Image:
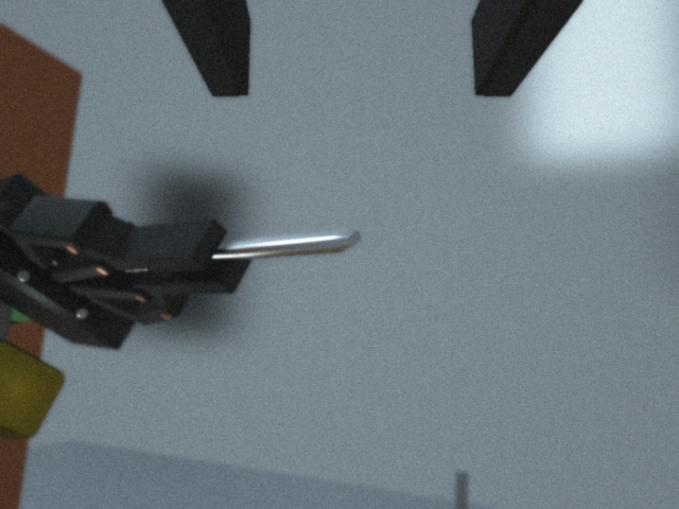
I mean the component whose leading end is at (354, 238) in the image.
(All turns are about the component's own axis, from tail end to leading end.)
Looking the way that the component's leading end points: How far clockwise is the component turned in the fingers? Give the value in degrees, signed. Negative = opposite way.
-26.0
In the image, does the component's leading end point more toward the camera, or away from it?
toward
